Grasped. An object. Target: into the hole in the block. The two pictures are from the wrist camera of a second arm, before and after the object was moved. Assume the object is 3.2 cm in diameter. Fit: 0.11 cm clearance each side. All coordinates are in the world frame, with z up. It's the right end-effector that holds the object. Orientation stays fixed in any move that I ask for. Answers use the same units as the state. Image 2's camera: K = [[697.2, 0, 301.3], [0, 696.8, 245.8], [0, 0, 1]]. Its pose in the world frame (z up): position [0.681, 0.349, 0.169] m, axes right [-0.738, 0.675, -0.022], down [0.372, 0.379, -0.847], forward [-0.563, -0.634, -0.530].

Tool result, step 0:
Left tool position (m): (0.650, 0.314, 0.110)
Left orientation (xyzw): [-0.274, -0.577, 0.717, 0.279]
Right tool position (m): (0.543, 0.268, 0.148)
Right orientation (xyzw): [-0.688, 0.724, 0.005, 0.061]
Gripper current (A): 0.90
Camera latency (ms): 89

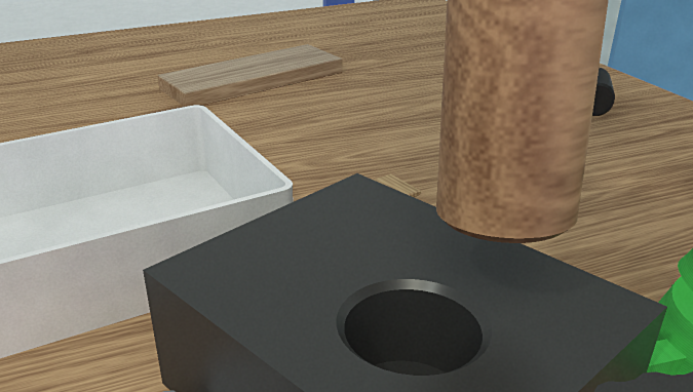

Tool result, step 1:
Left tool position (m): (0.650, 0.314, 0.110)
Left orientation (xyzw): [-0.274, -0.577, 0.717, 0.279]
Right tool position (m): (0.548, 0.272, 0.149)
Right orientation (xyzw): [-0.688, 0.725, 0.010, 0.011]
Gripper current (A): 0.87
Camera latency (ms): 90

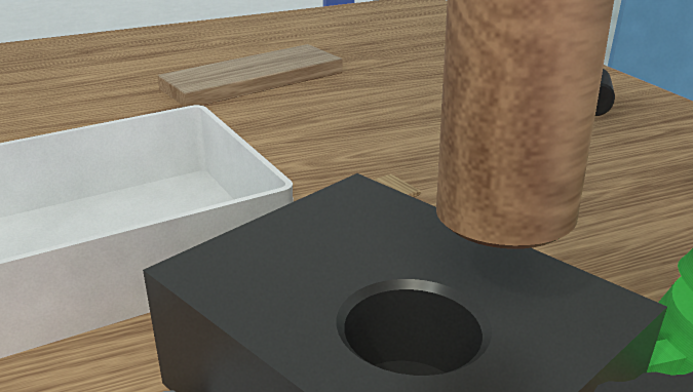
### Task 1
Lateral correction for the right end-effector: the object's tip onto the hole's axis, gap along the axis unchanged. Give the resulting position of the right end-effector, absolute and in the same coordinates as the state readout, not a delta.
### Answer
(0.568, 0.263, 0.149)
